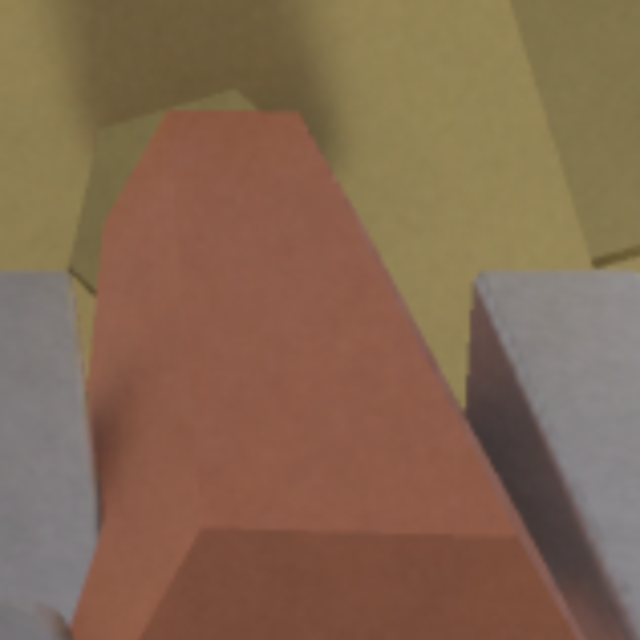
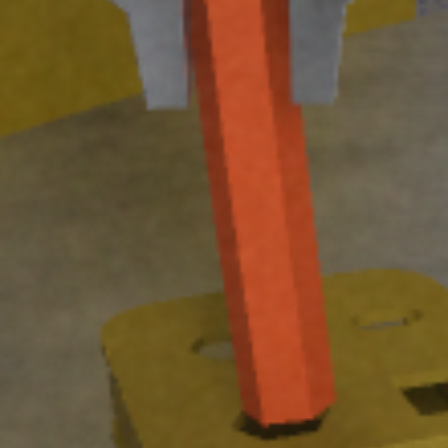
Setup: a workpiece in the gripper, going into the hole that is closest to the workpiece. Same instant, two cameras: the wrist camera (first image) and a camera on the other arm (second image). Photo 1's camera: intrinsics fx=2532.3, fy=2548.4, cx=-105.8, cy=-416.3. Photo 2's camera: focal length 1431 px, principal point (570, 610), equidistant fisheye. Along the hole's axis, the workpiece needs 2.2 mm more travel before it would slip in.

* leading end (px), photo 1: (233, 225)
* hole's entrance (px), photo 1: (203, 229)
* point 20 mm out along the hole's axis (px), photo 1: (232, 289)
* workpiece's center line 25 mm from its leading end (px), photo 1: (248, 294)
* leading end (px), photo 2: (289, 405)
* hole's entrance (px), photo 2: (280, 418)
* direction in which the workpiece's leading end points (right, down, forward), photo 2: [0.05, 0.85, 0.53]
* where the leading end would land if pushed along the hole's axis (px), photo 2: (290, 416)
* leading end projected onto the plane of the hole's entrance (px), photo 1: (230, 220)
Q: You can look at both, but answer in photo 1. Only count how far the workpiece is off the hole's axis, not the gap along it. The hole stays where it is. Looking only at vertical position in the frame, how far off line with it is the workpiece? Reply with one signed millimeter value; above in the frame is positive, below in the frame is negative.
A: +0.7 mm
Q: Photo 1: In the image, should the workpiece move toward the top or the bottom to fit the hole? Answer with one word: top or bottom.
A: bottom
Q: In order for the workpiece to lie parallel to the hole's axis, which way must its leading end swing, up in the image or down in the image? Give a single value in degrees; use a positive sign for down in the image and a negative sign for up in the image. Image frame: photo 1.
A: -1
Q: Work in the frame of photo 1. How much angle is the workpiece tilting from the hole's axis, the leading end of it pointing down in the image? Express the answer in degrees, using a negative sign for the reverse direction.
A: 1
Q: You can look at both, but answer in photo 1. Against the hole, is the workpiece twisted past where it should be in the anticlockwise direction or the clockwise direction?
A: clockwise
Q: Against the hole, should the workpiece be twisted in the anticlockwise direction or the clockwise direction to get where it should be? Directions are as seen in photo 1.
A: anticlockwise
